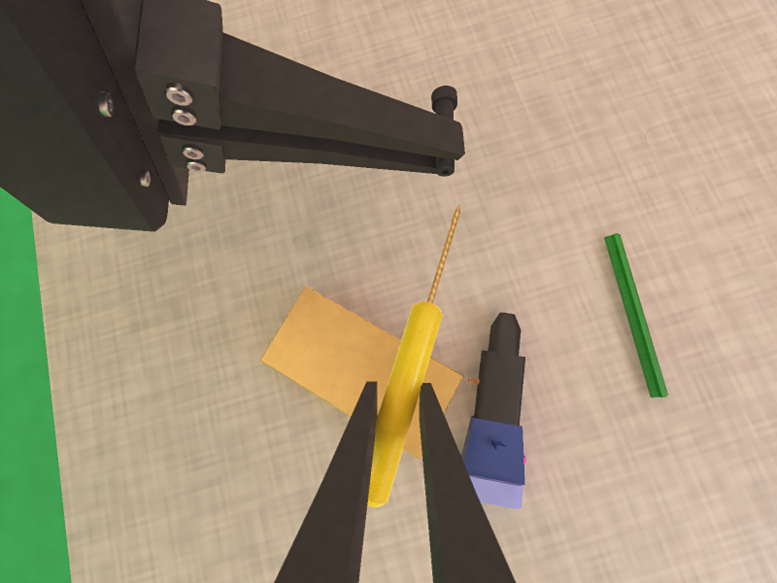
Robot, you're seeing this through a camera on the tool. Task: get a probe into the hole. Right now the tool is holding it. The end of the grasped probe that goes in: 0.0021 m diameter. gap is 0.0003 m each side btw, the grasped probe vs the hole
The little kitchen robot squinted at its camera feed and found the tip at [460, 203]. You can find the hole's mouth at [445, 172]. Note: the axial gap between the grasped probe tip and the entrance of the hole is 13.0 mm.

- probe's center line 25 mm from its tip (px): [440, 266]
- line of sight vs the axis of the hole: 60 degrees
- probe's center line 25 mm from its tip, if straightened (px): [461, 270]
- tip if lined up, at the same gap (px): [445, 204]
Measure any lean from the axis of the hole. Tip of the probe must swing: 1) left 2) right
1
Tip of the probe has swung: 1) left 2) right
2
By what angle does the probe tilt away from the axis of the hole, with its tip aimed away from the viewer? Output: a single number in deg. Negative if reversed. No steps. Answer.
4
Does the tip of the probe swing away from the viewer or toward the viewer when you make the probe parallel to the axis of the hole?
toward
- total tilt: 17 degrees
